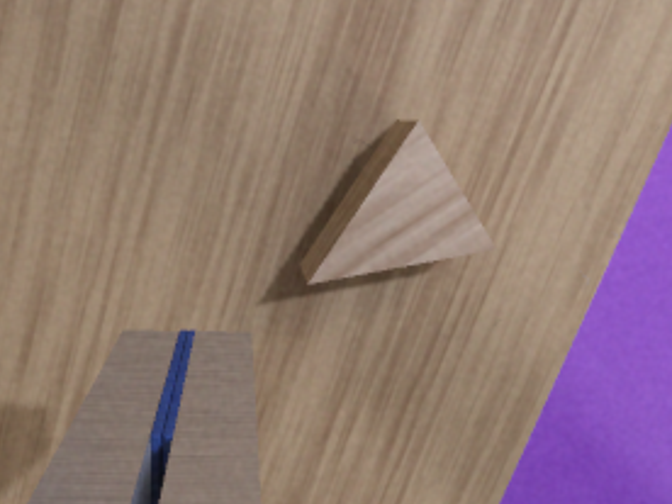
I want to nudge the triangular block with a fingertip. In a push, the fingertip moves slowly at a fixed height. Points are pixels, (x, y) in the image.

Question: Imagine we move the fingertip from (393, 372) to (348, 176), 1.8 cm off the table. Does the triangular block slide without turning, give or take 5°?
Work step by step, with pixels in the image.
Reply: In the image, it goes mostly up.
The center of mass is at (396, 213).
The push's line passes left of the center of mass.
Pushing up, left of the center of mass, turns it clockwise.
Answer: No
